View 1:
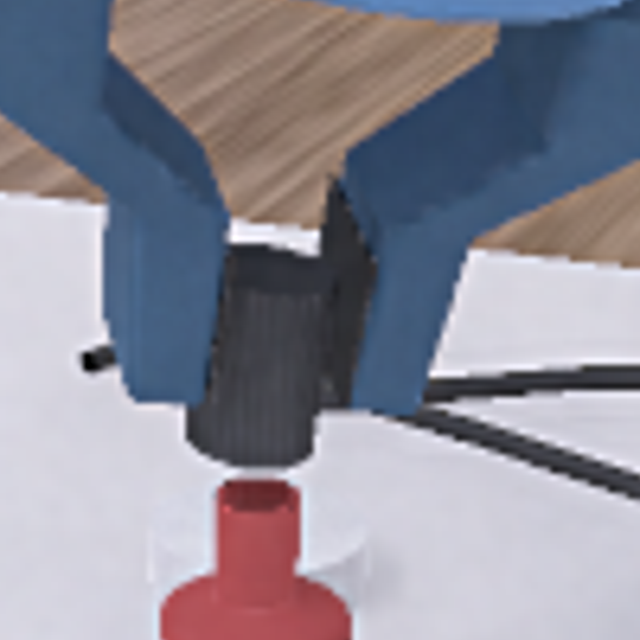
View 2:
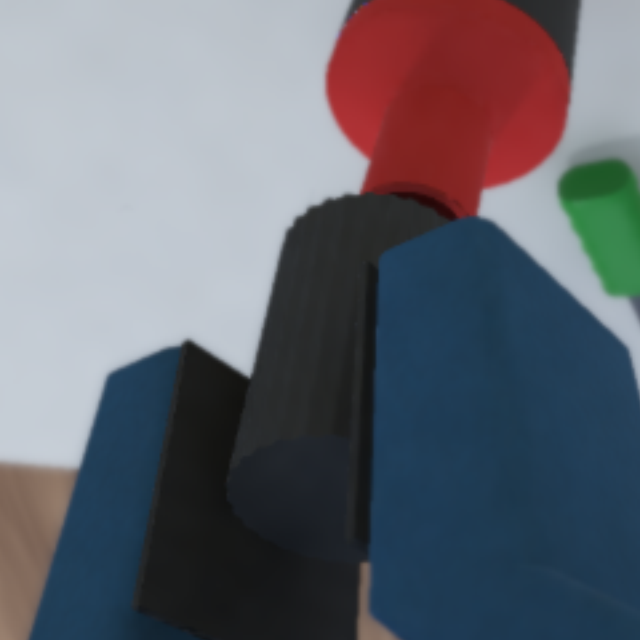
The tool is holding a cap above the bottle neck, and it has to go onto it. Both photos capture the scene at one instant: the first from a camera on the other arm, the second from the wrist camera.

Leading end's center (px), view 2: (376, 260)
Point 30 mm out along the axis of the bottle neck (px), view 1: (261, 249)
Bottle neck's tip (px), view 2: (413, 226)
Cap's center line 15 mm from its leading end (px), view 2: (354, 418)
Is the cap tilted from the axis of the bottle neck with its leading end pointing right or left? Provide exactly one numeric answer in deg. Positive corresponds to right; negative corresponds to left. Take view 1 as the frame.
-7
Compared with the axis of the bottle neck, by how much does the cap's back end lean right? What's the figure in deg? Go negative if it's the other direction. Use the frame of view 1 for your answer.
7
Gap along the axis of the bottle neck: 6 mm
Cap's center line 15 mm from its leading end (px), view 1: (264, 323)
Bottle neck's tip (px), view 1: (257, 493)
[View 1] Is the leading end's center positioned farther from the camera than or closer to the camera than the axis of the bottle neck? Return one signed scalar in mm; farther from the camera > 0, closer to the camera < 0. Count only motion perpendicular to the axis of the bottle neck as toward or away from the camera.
2
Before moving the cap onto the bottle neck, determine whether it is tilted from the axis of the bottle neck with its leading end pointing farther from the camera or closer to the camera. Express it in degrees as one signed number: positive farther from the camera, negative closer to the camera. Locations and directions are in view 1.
1
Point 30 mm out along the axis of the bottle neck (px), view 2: (329, 561)
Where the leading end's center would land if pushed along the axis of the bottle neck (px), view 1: (247, 485)
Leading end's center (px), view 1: (248, 441)
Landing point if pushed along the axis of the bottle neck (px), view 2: (390, 210)
